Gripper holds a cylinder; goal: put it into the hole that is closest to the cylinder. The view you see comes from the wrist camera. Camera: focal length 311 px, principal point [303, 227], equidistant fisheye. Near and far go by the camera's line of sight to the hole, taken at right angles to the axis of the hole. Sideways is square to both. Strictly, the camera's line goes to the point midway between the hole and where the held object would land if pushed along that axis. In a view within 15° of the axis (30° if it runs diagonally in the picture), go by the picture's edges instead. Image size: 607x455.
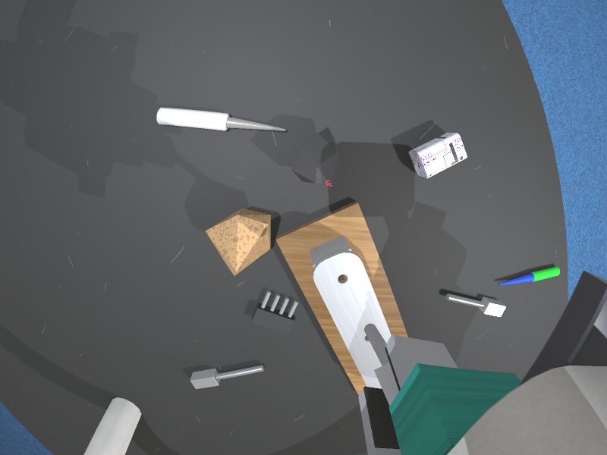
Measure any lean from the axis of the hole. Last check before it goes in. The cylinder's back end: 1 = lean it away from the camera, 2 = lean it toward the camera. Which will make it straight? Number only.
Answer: 1
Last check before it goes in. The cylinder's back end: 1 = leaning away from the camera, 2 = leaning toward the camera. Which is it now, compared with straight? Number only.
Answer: 2
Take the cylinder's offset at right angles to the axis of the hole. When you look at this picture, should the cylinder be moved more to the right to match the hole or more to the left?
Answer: left
